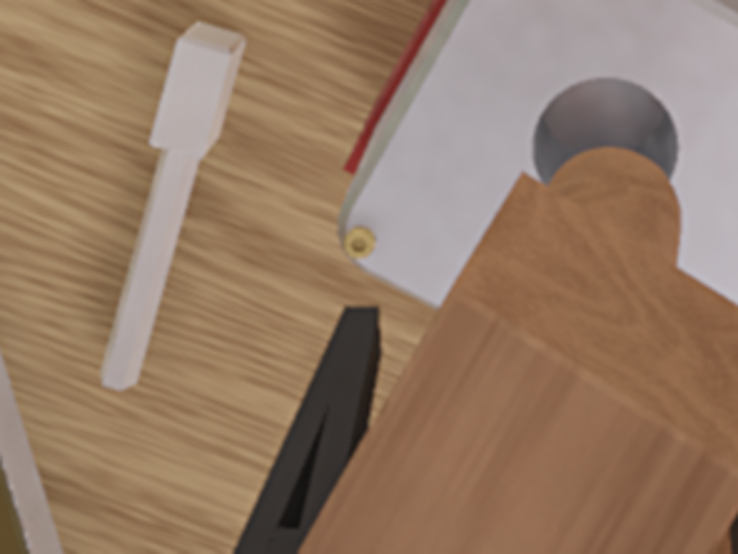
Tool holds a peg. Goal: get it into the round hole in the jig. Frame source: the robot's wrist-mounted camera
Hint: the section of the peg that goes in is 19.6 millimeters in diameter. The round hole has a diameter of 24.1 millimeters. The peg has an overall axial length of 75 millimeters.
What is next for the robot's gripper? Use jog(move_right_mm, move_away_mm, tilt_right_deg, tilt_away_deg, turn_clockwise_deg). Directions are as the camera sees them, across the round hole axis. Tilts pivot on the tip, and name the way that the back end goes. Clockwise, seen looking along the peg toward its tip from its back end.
jog(-0.3, 2.5, 7, 8, 0)
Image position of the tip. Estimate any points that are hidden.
(611, 219)
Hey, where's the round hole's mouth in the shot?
(605, 148)
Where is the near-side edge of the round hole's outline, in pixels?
(601, 77)
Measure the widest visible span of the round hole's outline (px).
147 px
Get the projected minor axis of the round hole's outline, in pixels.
140 px
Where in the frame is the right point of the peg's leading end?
(682, 218)
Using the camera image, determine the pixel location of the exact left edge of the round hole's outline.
(531, 152)
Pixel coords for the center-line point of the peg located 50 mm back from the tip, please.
(560, 384)
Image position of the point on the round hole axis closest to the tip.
(609, 236)
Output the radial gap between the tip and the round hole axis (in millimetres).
2.5 mm
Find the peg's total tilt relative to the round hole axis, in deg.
11°
